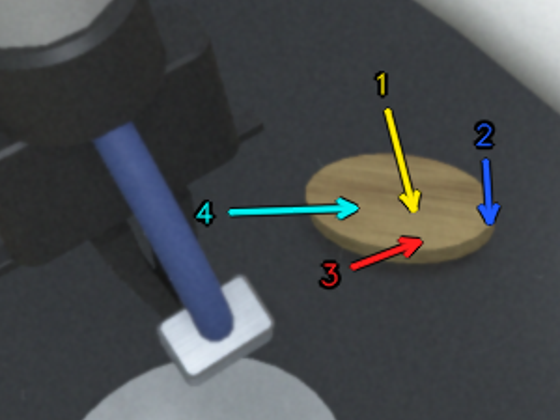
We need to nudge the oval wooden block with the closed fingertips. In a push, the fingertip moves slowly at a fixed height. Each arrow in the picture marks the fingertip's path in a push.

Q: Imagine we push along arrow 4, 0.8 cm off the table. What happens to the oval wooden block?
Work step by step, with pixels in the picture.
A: The push goes from (231, 212) to (354, 208).
In the picture, it goes mostly right.
The center of mass is at (400, 207).
The push's line passes through the center of mass.
Pushing right, through the center of mass, slides it with almost no turn.
Answer: It slides along with almost no turn.
